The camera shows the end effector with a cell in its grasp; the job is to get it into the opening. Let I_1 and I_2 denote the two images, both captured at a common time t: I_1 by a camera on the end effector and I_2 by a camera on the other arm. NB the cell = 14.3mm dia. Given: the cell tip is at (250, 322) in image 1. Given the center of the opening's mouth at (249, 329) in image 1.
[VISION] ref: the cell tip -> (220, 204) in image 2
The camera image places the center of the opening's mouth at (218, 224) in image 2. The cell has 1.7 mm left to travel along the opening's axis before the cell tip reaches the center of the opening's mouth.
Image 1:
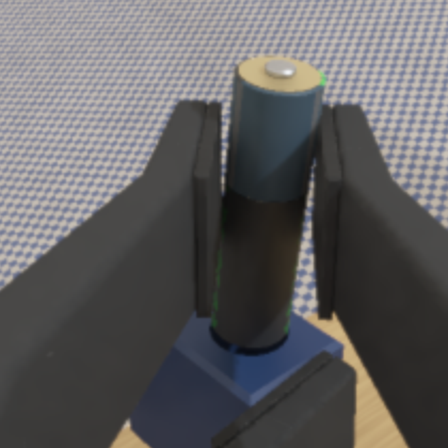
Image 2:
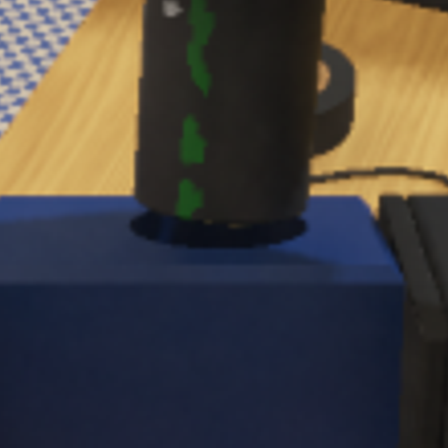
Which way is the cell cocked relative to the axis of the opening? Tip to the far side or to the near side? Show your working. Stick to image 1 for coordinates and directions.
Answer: If it were straight, the cell would be seen about 52° from end-on
It's seen about 49° from end-on
Its back end leans 52 - 49 = 3° to the near side, so its tip points to the far side
=> far side
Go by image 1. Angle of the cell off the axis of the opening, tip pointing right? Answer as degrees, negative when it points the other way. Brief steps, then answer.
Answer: Tip at (250, 322)
50 mm back along its center line: (280, 72)
If it were straight, that would be at (266, 66)
The difference has a component of 13.9 px right
At about 6.44 px/mm, that's 13.9 / 6.44 = 2.2 mm
Its back end leans asin(2.2 / 50) = 3° that way, so its tip points left
=> -3
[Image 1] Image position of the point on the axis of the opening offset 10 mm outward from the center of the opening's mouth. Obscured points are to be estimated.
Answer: (252, 284)
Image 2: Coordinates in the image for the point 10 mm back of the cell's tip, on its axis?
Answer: (228, 83)
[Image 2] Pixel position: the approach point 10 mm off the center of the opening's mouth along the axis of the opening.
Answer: (219, 104)
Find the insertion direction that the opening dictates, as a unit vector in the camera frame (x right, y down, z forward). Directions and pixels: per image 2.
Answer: [0.00, 0.96, 0.29]
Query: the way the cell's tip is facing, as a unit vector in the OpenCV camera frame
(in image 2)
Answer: [-0.06, 0.95, 0.29]
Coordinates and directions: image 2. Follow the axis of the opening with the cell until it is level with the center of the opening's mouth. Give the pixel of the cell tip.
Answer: (219, 224)
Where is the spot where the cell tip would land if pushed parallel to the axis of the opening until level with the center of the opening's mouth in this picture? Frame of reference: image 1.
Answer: (249, 329)
